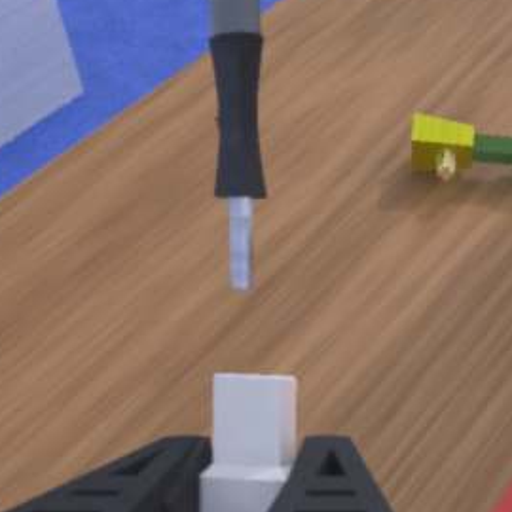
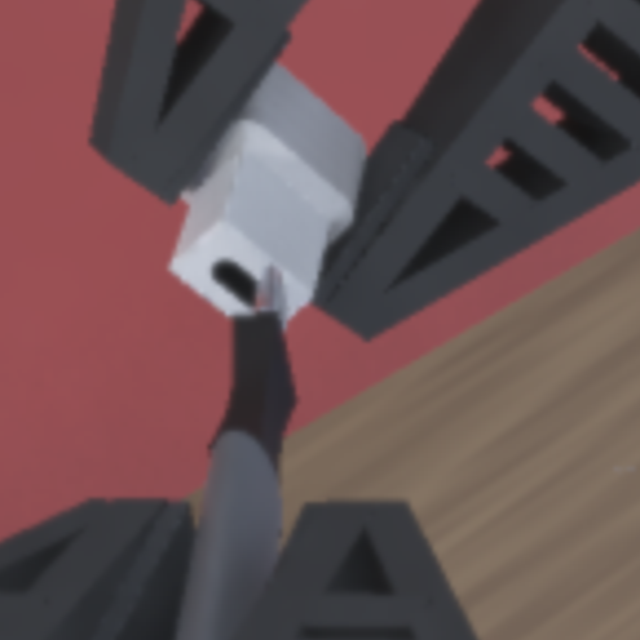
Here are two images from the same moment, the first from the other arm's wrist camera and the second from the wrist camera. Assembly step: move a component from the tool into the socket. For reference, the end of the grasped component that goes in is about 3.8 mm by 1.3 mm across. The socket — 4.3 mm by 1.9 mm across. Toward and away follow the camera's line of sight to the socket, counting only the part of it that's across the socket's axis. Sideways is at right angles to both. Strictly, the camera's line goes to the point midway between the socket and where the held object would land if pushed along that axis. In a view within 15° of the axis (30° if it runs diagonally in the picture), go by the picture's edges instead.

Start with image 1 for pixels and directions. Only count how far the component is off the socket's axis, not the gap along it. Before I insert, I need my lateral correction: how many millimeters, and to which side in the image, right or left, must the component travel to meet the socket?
1.5 mm, right
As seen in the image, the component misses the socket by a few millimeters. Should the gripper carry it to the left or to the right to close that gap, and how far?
To the right, 1.5 mm
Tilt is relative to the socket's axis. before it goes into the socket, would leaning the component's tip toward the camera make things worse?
no
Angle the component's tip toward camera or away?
toward
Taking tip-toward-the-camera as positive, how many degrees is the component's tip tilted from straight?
-7 degrees
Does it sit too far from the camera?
No.
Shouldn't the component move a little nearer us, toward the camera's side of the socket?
No
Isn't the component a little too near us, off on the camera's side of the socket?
Yes
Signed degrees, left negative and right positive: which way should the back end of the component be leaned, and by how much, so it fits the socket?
+2°
